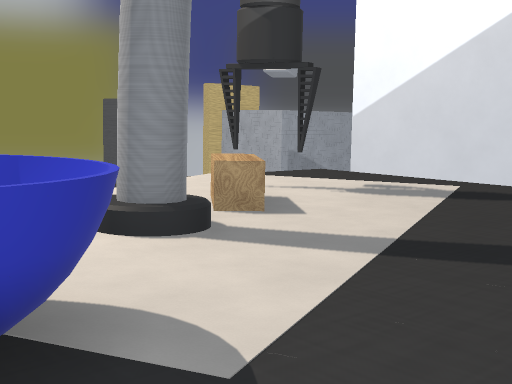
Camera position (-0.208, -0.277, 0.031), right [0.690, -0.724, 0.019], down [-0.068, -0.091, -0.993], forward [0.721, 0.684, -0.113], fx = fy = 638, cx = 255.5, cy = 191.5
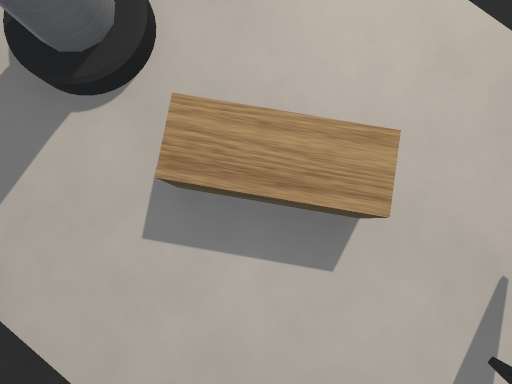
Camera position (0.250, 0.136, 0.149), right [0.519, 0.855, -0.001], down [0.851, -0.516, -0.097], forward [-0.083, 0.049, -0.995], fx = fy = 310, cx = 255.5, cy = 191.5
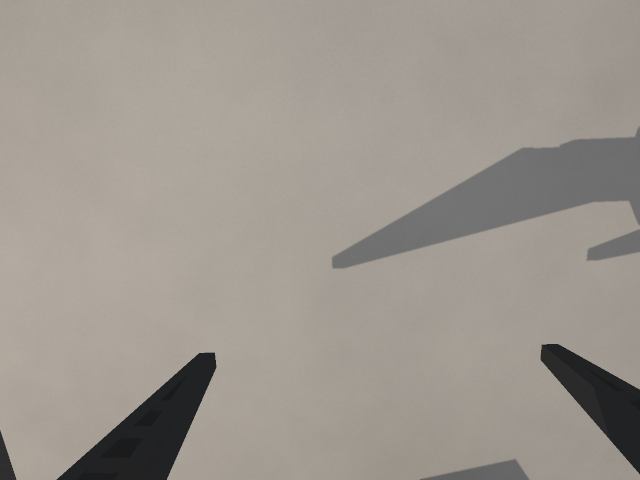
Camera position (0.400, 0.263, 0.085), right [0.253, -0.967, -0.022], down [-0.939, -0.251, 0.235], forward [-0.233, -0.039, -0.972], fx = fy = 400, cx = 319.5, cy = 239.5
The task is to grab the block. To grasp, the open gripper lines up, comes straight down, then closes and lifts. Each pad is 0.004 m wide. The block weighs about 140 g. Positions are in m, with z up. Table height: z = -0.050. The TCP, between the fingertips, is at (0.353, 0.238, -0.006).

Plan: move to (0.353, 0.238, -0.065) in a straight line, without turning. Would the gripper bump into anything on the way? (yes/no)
yes
